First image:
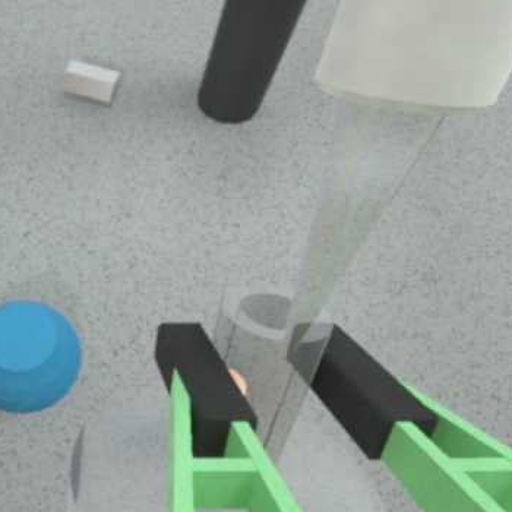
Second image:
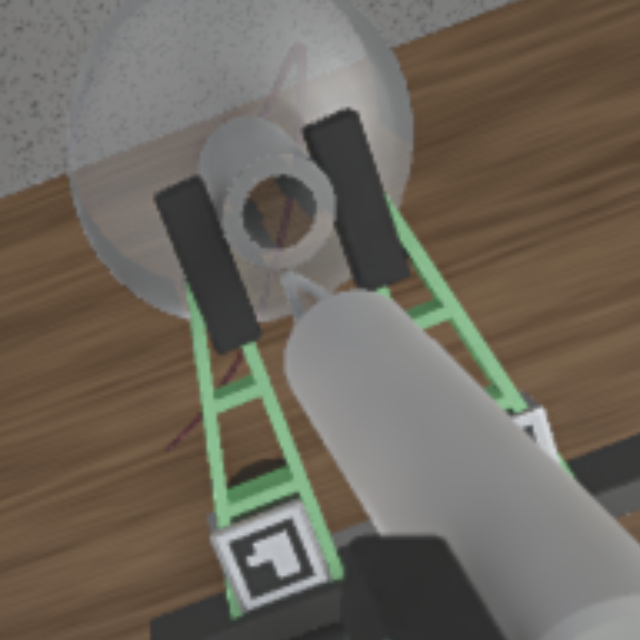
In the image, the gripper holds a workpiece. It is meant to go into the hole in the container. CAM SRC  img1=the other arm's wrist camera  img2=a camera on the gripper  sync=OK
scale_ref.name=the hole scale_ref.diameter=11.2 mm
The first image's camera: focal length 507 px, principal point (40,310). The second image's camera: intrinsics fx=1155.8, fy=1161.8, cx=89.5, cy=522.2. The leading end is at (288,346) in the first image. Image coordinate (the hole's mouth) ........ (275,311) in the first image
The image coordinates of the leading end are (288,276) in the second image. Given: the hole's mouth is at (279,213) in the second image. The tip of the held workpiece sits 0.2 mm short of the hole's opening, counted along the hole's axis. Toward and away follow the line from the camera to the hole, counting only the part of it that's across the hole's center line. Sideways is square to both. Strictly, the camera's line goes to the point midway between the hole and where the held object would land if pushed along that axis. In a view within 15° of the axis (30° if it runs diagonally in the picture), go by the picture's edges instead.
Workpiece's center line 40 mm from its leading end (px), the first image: (418,41)
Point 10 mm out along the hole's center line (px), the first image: (293,256)
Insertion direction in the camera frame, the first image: [-0.01, 0.83, 0.55]
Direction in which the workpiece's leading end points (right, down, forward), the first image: [-0.06, 0.82, 0.57]
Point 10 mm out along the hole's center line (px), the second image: (290,229)
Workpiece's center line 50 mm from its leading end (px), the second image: (383,397)
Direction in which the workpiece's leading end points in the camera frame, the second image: [-0.07, -0.47, 0.88]
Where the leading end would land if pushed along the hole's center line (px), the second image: (287,276)
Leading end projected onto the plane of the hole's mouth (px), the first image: (288,347)
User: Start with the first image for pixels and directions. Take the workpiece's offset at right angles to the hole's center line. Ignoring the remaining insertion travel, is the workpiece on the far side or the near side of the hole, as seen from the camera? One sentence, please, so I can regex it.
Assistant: It is on the near side.
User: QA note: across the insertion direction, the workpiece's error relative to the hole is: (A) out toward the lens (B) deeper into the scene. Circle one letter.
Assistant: A
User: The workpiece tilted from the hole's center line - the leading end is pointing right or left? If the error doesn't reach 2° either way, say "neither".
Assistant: Left
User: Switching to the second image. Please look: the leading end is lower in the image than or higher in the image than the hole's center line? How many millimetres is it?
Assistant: Lower, 10 mm
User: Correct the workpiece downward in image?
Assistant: No
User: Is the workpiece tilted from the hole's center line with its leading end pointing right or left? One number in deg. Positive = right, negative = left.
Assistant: -2.9
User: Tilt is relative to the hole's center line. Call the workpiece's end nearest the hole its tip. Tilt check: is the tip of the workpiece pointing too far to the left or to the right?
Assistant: left
